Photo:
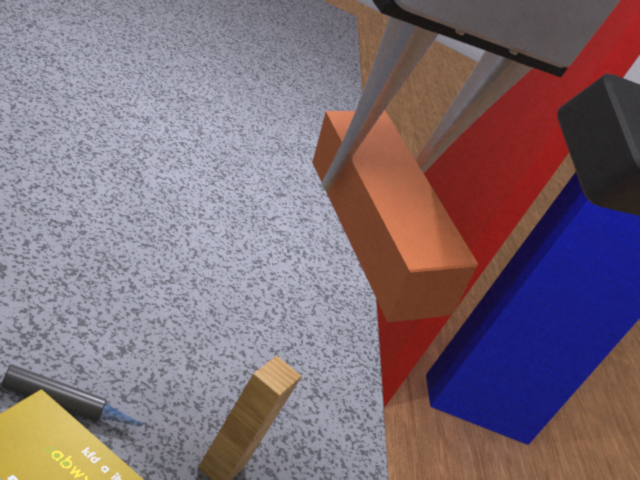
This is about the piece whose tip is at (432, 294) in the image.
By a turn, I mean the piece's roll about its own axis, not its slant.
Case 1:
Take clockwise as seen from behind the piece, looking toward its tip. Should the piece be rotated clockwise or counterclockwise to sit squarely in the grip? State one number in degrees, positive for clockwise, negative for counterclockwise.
-17
